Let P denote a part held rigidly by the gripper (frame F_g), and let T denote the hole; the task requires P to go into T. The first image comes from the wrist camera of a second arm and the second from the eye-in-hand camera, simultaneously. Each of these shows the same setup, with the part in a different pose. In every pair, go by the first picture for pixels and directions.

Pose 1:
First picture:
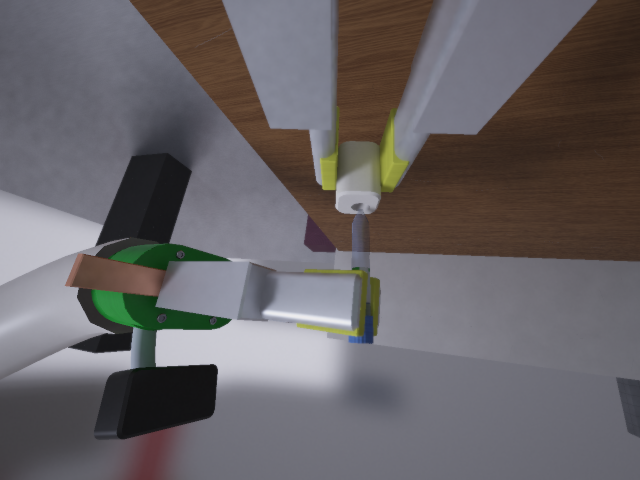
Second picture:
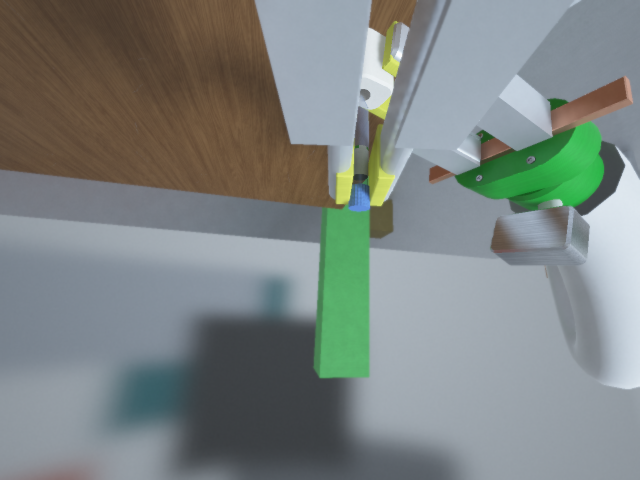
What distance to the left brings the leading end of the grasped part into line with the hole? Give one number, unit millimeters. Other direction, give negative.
0.0
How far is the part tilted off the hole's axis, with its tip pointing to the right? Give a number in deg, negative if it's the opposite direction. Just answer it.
-0.4
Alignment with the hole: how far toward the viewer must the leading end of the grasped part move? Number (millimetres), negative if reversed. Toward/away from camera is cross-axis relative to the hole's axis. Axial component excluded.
0.5
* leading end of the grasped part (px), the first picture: (360, 209)
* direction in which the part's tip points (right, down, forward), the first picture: [0.04, -0.93, 0.36]
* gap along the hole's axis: 1.0 mm

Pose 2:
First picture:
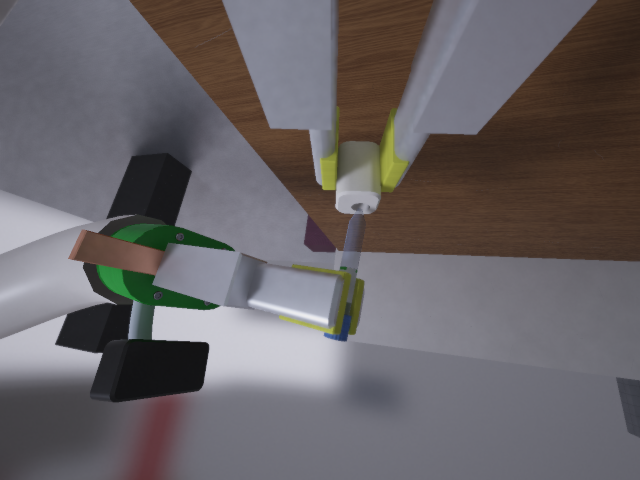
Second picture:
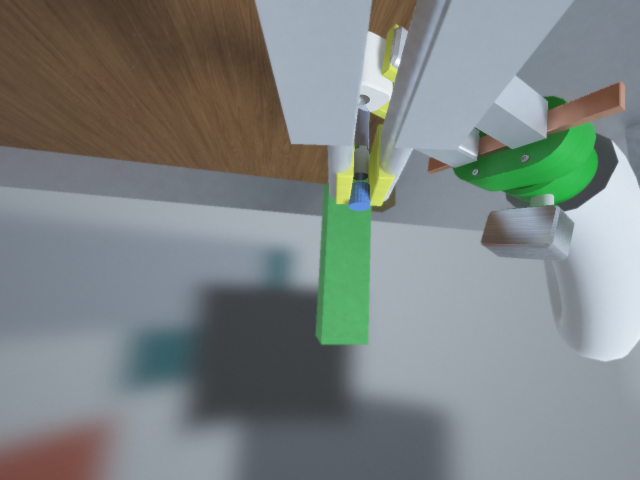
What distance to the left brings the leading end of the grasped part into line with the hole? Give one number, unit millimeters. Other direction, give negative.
-0.1
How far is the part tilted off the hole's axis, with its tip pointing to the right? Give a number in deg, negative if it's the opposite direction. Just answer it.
9.9
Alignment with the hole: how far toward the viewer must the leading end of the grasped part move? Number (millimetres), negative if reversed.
-0.3
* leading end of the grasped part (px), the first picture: (360, 209)
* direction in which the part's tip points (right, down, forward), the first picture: [0.21, -0.94, 0.25]
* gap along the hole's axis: 1.1 mm

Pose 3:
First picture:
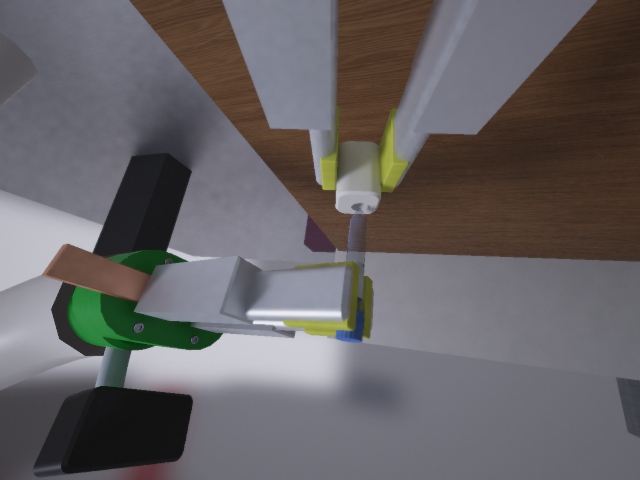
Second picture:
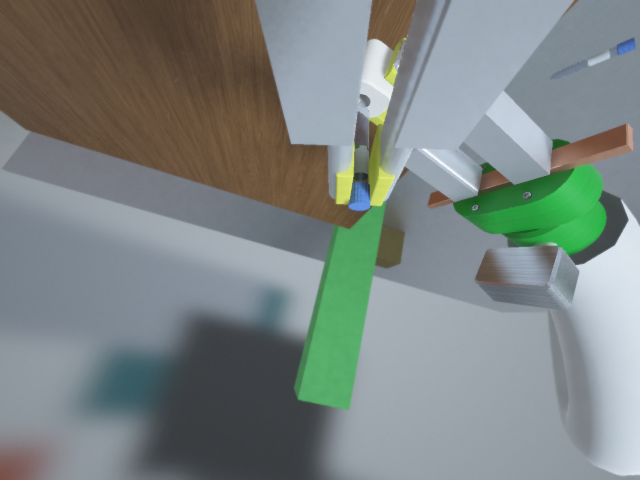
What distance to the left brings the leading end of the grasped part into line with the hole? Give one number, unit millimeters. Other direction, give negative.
-0.3
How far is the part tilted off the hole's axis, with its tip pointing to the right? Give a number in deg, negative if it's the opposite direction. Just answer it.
3.6
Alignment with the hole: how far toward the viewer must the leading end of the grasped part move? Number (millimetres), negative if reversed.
0.1
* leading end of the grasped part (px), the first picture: (359, 209)
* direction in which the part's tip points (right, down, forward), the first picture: [0.13, -0.86, 0.49]
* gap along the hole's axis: 0.9 mm
